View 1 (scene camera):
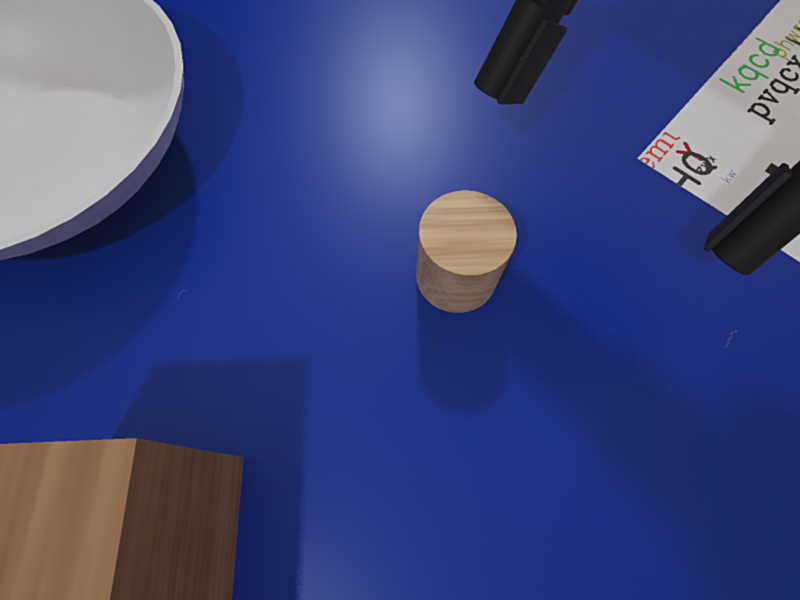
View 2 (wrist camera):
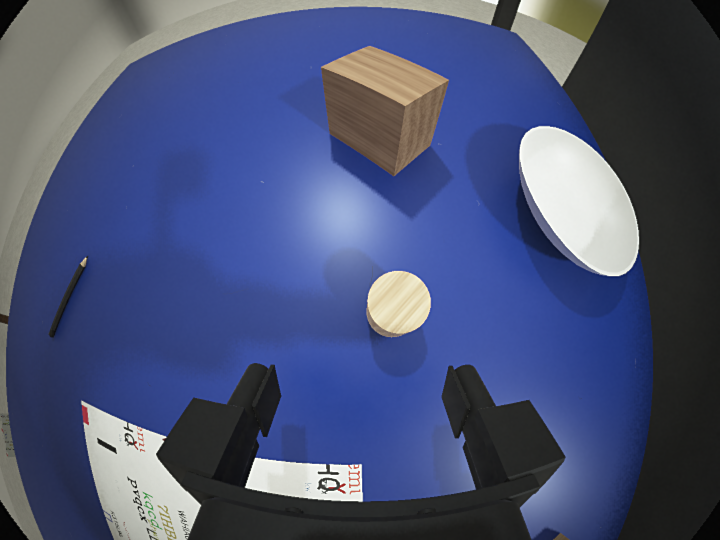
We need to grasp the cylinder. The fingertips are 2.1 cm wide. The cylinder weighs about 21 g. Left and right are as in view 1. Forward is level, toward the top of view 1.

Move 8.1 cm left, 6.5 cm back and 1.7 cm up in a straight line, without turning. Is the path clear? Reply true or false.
true
